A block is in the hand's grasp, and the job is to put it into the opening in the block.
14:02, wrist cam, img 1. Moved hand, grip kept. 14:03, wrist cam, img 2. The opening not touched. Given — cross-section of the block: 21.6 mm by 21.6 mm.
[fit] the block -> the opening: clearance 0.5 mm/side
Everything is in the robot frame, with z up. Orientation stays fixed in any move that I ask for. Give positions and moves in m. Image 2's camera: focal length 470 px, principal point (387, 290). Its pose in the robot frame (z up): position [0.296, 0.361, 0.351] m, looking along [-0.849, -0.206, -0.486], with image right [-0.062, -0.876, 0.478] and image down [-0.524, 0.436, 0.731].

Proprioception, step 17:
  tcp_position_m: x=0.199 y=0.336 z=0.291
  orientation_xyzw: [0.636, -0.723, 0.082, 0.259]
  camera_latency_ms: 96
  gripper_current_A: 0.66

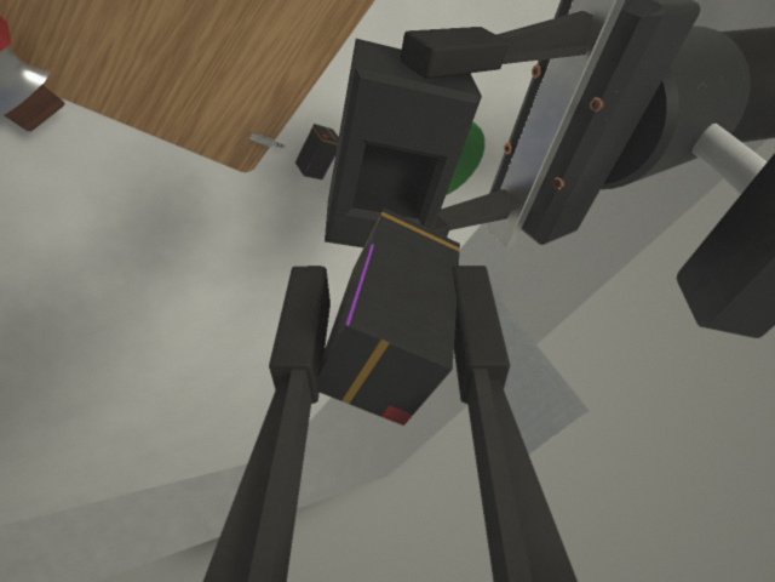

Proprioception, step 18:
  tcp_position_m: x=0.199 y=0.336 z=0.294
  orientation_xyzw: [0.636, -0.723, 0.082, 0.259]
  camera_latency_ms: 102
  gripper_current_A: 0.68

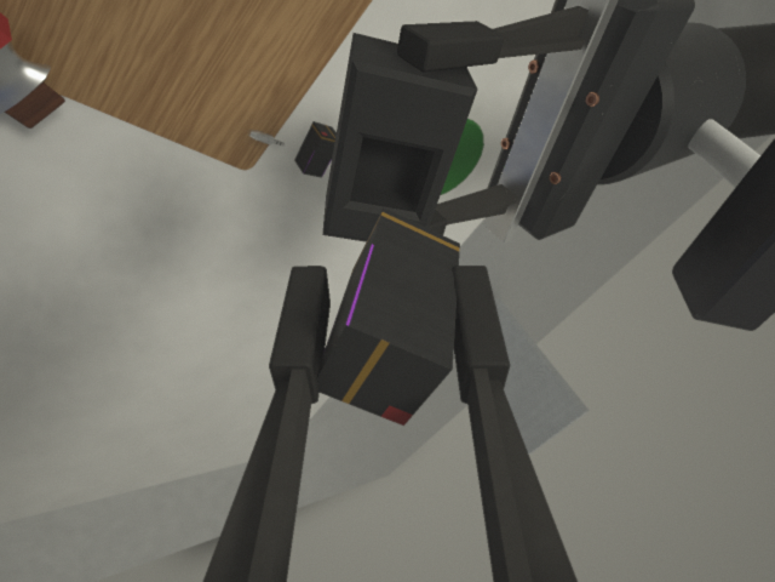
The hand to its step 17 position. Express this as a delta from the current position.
x=0.000 y=0.000 z=-0.003

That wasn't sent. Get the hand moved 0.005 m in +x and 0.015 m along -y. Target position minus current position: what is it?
x=0.005 y=-0.015 z=0.000
